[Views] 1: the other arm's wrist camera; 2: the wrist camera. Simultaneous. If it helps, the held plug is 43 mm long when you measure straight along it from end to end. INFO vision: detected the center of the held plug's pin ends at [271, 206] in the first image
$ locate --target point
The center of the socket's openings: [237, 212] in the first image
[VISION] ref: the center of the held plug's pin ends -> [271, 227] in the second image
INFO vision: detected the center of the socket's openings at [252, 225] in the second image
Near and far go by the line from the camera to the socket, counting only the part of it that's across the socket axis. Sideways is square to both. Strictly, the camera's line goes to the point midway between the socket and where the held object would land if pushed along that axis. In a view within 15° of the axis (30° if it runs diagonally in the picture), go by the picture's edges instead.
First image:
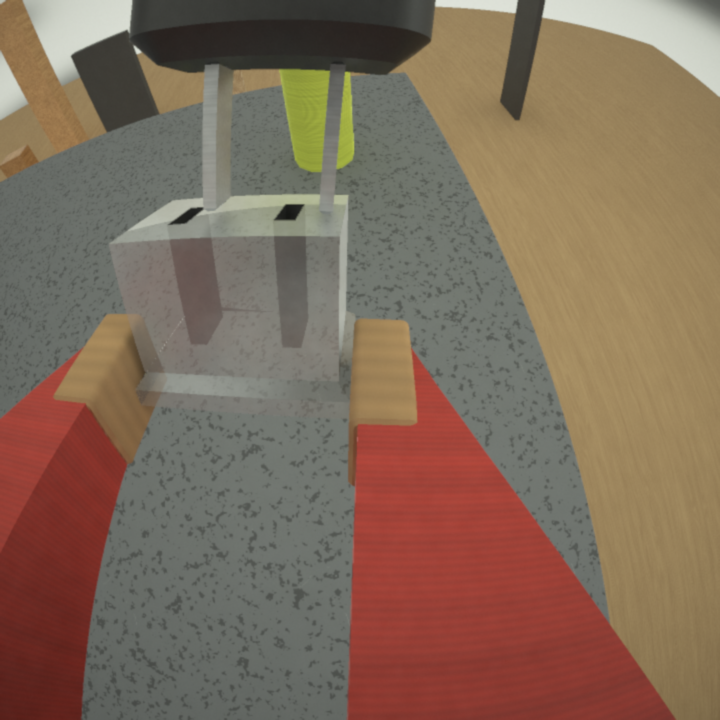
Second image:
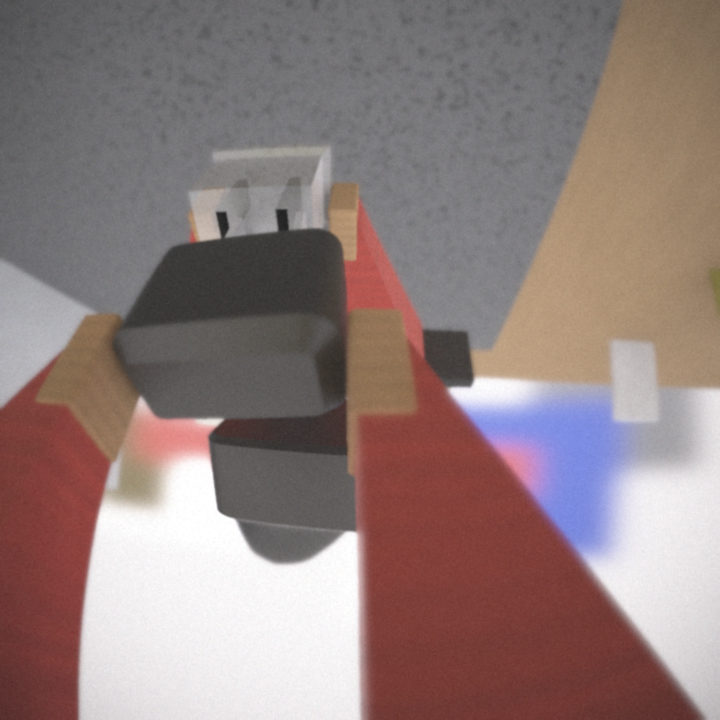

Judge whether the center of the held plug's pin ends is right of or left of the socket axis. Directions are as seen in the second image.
right
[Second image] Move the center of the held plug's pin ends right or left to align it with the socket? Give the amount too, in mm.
left, 4 mm
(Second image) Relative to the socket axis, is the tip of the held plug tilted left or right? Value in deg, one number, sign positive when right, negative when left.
-1
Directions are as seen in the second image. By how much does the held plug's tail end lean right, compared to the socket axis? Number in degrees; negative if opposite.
1
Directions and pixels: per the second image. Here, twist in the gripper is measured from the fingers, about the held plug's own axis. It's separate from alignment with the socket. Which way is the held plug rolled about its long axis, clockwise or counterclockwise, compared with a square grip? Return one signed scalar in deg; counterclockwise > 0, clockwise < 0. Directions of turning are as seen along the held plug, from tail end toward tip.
5
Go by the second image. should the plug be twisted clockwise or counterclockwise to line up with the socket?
clockwise
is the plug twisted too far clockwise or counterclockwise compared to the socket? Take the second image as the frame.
counterclockwise
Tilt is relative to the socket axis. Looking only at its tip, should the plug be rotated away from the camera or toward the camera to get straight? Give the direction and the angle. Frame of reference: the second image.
Toward the camera, 4°
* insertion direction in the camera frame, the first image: [-0.03, 0.80, 0.60]
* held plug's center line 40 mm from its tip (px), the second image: [226, 374]
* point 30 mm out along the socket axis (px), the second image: [206, 326]
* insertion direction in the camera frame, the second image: [0.03, -0.75, 0.66]
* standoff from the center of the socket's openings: 1 mm
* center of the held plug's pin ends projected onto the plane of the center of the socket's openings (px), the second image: [272, 225]
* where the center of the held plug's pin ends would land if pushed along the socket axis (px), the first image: [271, 212]
